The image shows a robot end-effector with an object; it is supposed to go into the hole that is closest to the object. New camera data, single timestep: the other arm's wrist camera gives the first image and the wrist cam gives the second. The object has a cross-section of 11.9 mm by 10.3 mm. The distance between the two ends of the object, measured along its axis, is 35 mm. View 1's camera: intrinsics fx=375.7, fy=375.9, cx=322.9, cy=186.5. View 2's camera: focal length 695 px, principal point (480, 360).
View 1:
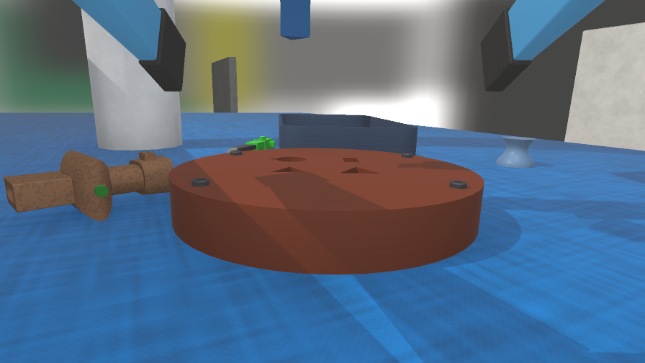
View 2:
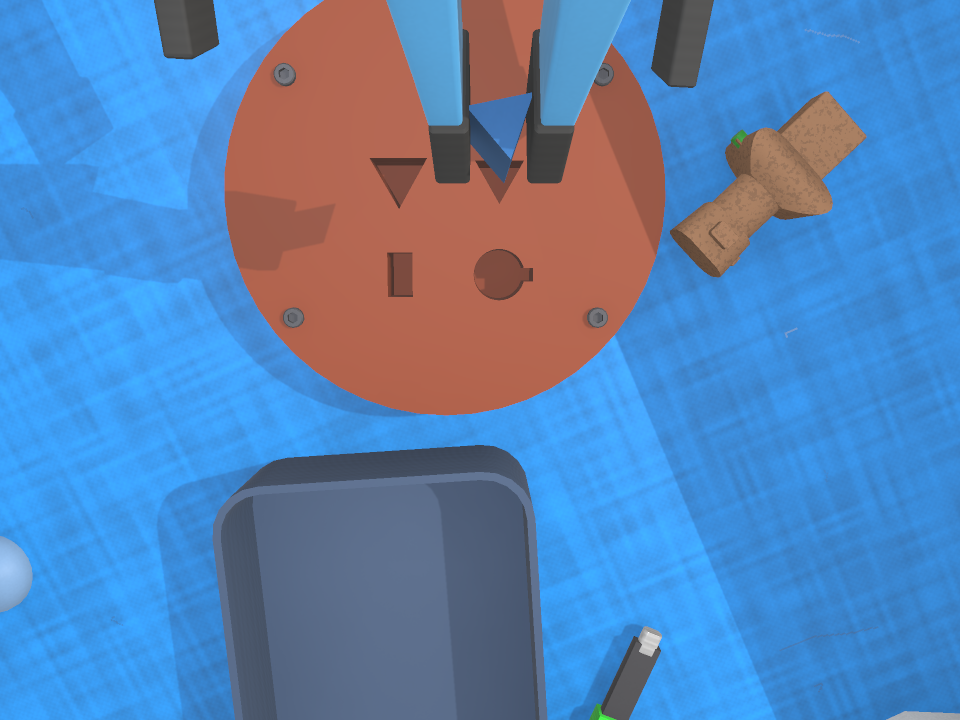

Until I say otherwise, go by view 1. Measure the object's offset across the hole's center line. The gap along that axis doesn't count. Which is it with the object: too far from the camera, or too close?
Too far from the camera, 2 mm.
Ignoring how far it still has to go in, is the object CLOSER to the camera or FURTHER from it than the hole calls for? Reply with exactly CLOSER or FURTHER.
FURTHER
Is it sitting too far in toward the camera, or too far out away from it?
Too far out away from it
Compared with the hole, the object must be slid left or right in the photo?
Left
